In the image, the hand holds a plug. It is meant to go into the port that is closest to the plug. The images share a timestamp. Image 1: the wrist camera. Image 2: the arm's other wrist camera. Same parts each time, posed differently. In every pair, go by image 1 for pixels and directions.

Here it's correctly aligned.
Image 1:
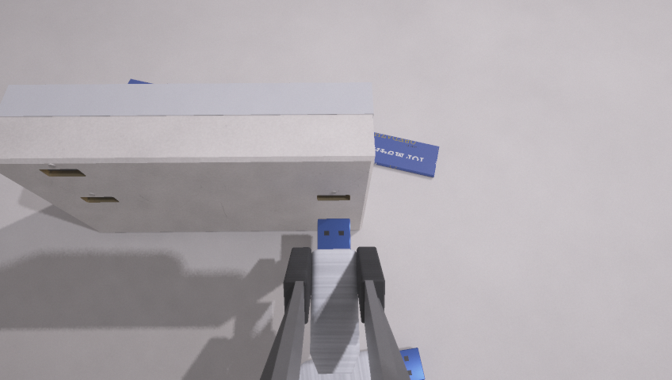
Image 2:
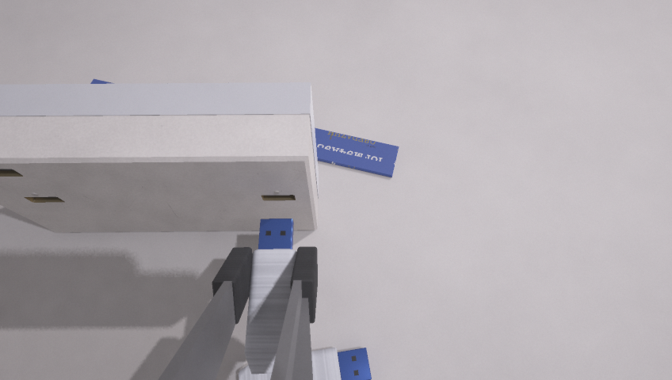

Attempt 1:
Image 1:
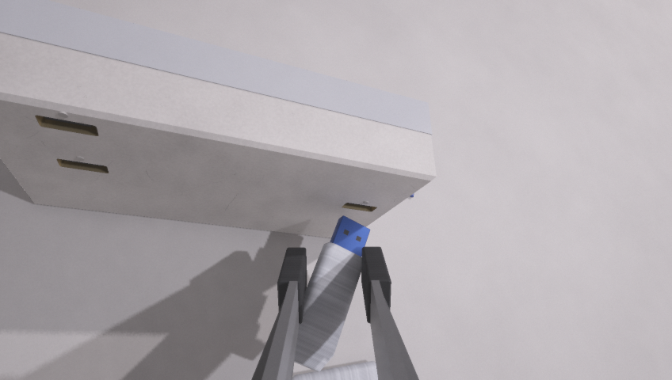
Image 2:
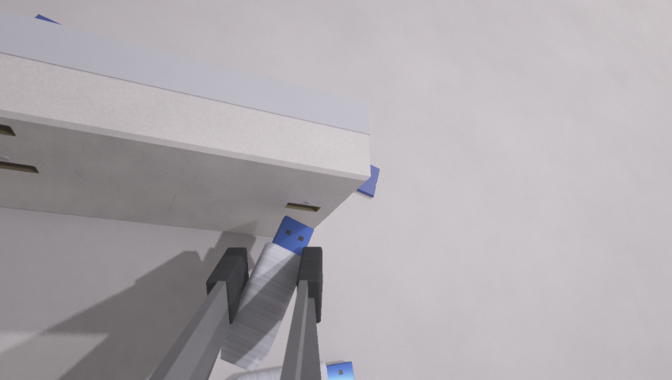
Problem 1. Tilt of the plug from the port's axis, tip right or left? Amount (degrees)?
right, 20°
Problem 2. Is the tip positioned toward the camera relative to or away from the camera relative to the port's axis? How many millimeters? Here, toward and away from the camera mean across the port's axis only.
away, 4 mm
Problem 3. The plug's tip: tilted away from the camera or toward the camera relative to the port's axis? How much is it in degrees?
away, 7°
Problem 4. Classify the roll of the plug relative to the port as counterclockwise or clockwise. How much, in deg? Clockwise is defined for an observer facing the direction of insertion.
clockwise, 1°
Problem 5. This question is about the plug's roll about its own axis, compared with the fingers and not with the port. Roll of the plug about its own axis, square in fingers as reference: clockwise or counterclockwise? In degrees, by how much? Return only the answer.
clockwise, 24°
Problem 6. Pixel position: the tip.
(354, 223)
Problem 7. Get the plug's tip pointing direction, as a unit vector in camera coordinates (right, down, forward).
[0.33, -0.82, 0.47]

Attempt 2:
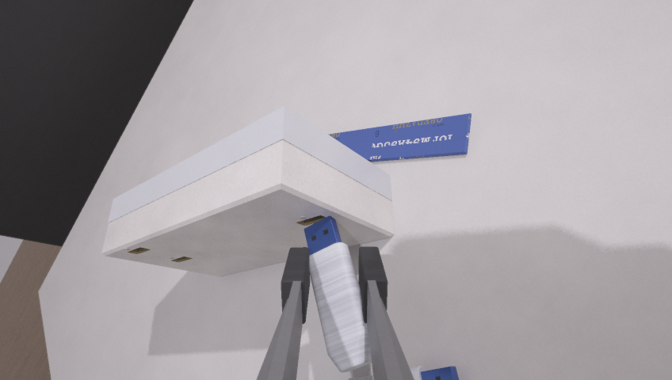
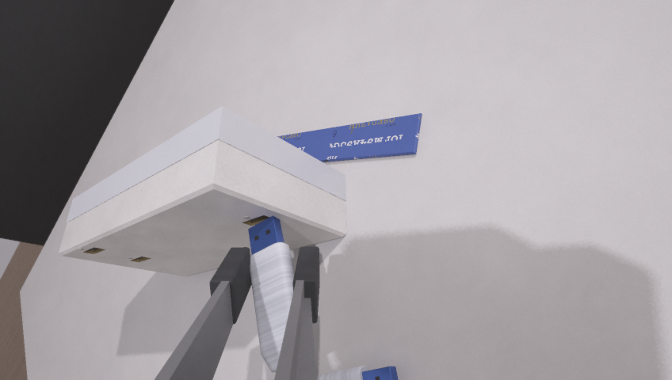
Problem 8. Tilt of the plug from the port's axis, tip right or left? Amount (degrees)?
left, 12°
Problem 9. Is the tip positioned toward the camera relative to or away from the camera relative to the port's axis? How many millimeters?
toward, 2 mm
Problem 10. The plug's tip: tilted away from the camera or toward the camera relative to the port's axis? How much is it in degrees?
away, 11°
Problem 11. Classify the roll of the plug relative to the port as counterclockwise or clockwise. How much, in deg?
clockwise, 10°
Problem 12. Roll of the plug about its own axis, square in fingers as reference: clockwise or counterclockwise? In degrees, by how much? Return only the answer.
counterclockwise, 29°
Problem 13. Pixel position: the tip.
(319, 223)
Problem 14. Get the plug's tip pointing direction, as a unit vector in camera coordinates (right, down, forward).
[-0.24, -0.80, 0.55]

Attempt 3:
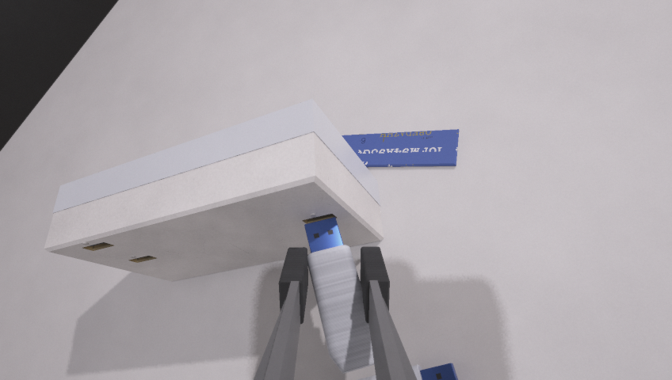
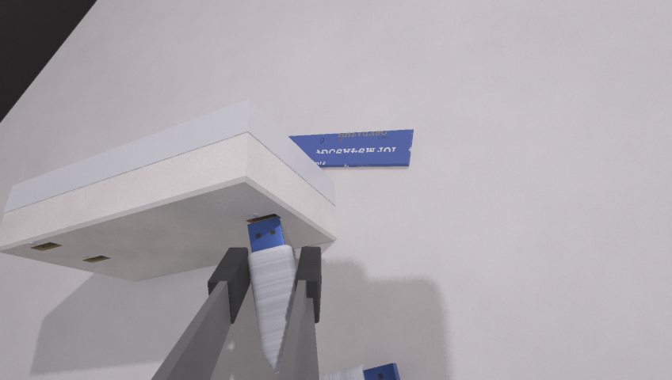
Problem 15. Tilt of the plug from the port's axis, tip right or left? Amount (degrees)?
left, 11°
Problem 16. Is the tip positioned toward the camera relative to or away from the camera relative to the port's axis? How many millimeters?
0 mm
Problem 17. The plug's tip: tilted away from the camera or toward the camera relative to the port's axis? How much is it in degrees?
away, 4°
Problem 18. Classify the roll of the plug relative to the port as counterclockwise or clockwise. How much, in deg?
clockwise, 24°
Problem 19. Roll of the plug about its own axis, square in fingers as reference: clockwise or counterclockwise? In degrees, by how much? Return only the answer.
counterclockwise, 1°
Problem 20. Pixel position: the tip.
(320, 222)
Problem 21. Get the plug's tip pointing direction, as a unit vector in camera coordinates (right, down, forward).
[-0.26, -0.84, 0.48]

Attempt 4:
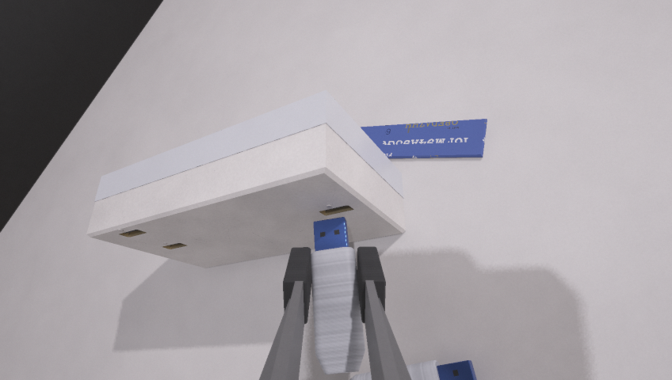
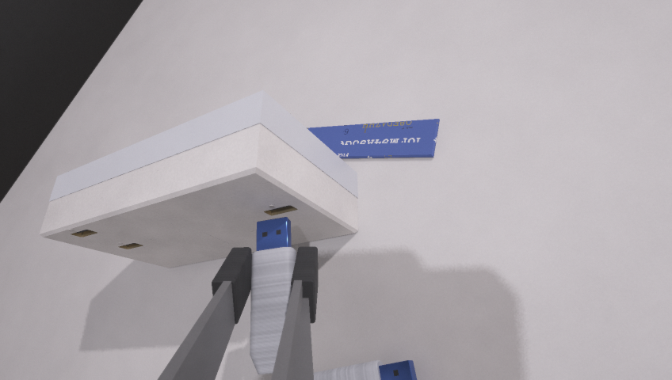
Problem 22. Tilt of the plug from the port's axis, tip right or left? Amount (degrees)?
left, 4°
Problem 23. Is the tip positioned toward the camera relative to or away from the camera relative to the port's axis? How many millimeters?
0 mm
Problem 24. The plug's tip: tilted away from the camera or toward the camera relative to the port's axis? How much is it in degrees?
away, 2°
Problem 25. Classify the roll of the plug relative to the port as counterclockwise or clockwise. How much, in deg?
clockwise, 17°
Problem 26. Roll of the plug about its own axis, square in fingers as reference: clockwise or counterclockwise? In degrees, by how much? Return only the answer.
counterclockwise, 13°
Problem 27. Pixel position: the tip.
(330, 221)
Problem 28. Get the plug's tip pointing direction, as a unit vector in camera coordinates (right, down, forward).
[-0.08, -0.89, 0.46]

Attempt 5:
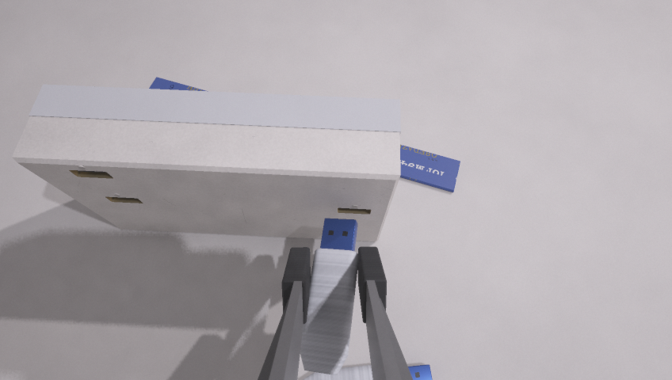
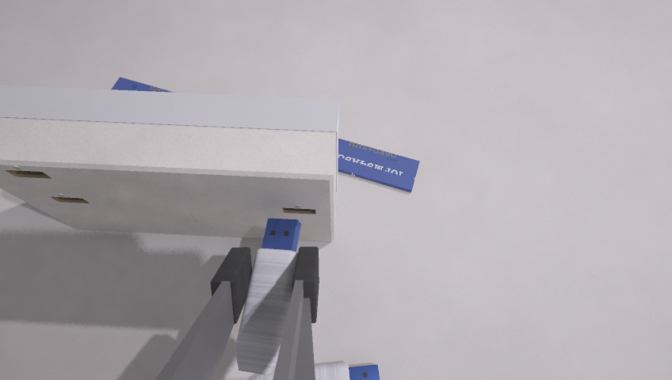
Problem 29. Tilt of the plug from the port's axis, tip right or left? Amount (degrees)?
right, 5°
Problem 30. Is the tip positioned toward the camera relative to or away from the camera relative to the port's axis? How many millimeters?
toward, 3 mm
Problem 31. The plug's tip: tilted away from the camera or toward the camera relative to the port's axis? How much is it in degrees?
toward, 1°
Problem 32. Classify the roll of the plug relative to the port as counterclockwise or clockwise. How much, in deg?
counterclockwise, 13°
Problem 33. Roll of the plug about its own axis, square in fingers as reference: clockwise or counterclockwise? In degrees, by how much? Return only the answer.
counterclockwise, 13°
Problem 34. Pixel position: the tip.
(341, 220)
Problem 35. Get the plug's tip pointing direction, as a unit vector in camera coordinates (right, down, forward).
[0.13, -0.91, 0.40]
